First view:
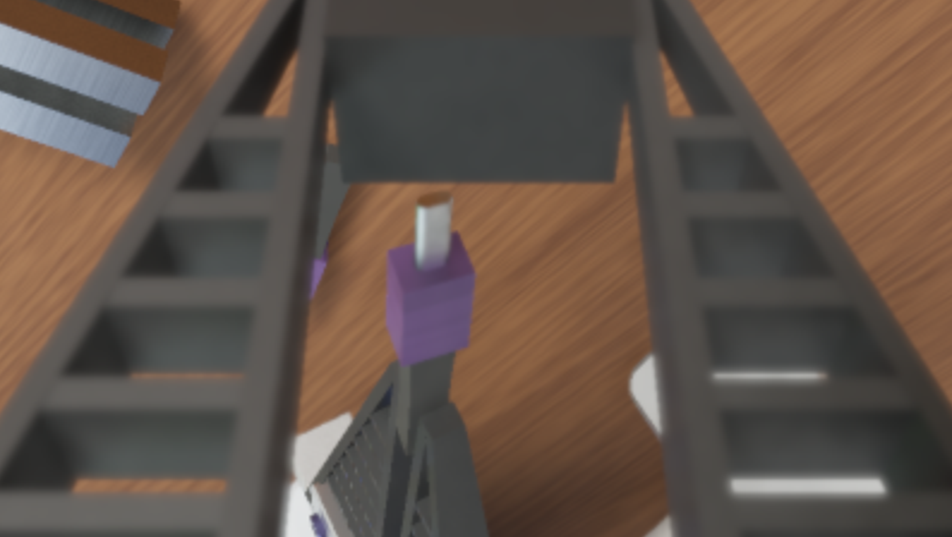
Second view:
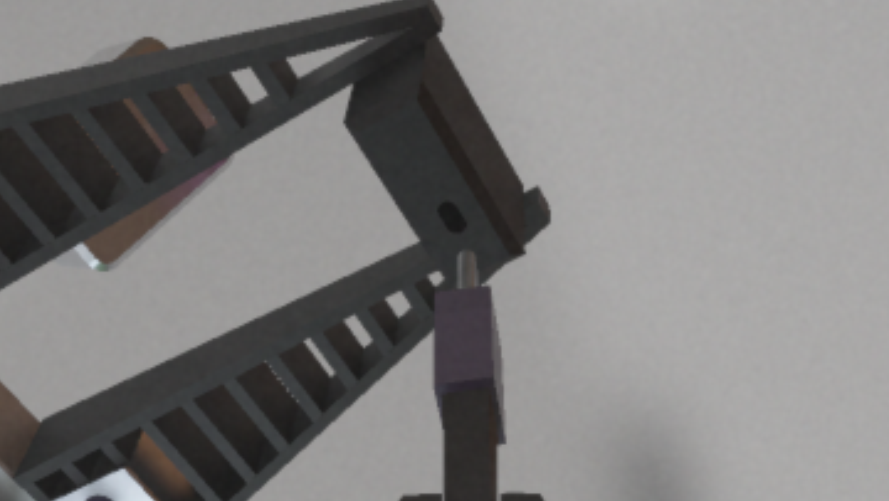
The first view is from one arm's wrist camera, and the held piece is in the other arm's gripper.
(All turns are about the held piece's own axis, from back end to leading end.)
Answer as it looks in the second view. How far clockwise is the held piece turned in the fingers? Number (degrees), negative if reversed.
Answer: -8
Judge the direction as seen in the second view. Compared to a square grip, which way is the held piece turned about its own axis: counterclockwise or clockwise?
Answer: Counterclockwise
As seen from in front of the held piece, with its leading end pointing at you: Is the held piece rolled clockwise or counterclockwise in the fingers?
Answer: Clockwise
